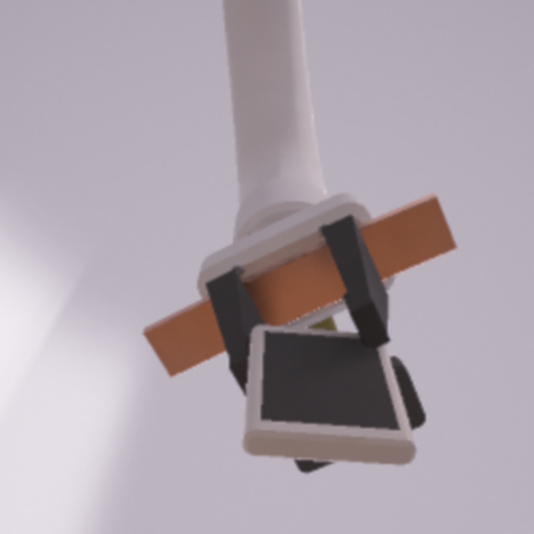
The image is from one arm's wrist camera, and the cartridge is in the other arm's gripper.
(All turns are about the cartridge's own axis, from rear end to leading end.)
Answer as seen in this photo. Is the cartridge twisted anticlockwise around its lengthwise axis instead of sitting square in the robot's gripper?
no
